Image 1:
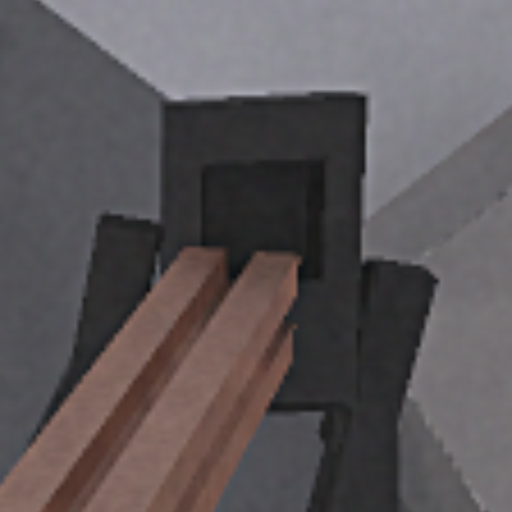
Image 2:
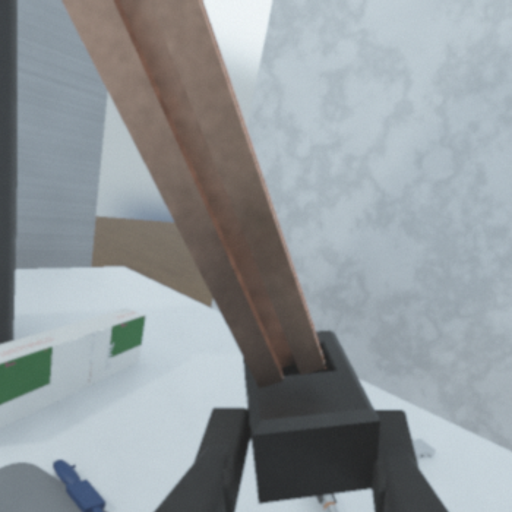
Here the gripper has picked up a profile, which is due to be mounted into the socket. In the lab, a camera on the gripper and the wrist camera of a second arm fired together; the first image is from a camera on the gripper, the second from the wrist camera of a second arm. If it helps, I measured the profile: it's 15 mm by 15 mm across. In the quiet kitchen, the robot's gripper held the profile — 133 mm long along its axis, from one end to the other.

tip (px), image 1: (238, 304)
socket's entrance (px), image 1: (264, 224)
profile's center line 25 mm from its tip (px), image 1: (189, 380)
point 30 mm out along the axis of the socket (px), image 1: (286, 253)
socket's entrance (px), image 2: (297, 357)
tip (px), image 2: (287, 355)
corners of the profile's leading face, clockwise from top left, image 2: (253, 344), (314, 325), (325, 367), (259, 388)
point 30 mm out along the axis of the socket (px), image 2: (294, 236)
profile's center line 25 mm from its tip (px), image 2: (249, 262)
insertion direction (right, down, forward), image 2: [0.01, 0.87, 0.50]
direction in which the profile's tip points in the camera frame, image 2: [0.27, 0.68, 0.68]
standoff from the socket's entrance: 6.1 mm
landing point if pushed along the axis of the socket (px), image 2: (288, 378)
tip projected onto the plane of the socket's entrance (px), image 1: (235, 297)
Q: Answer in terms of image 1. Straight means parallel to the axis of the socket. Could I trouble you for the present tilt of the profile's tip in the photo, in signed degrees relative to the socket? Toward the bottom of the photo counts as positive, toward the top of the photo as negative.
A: -12.9°
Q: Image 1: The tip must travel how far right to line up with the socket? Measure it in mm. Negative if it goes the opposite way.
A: 3.0
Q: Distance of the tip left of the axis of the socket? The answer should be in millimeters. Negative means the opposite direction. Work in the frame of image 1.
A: 3.0
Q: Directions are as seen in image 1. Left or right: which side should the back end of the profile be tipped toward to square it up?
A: Right
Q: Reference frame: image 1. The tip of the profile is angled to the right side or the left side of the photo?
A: It is angled to the right side.
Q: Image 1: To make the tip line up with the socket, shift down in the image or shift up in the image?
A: up
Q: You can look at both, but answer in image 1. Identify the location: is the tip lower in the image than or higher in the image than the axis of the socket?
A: lower
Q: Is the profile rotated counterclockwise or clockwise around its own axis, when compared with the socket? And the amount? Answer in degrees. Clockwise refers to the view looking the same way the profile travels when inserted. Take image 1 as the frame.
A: 2.7° clockwise
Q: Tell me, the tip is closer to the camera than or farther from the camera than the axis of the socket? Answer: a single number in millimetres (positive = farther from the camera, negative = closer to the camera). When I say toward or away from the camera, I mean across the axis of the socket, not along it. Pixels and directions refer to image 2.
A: -10.1
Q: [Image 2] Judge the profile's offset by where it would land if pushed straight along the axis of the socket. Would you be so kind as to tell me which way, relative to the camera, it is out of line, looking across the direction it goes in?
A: Toward the camera
